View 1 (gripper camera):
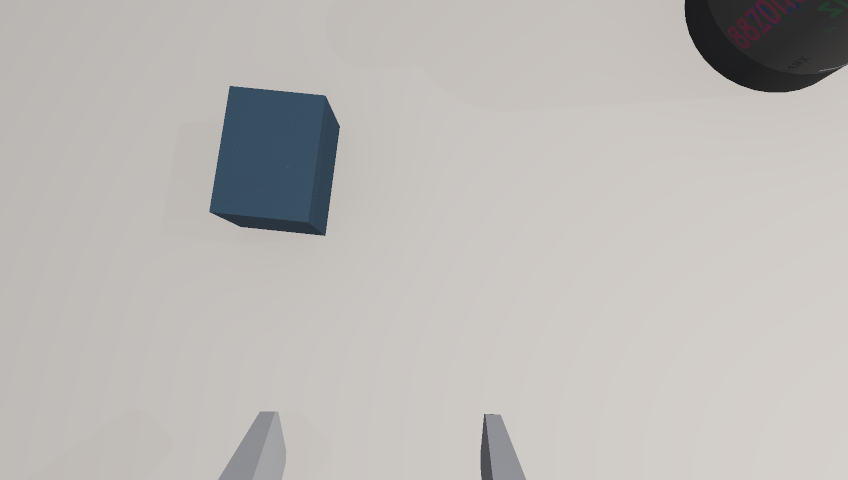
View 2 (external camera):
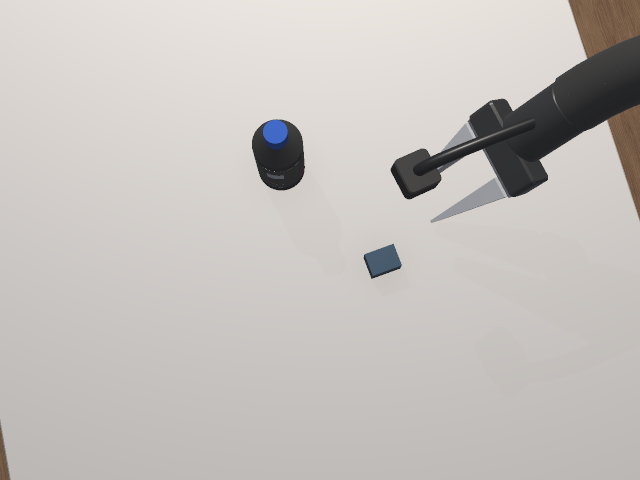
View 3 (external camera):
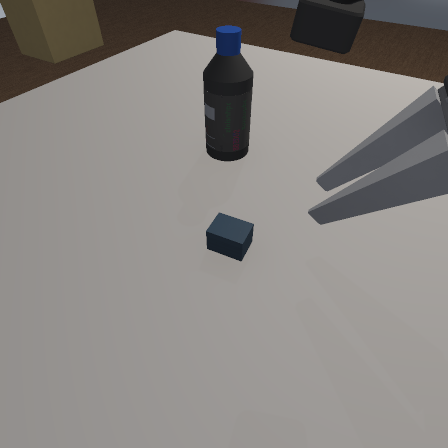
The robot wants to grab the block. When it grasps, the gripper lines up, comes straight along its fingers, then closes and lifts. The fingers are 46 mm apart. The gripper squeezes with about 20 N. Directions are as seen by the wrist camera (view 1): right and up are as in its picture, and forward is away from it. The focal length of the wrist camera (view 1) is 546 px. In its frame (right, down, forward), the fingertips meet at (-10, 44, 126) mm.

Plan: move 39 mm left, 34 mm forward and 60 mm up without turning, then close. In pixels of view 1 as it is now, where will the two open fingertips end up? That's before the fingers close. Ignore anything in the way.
(179, 187) and (336, 188)

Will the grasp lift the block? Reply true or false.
true
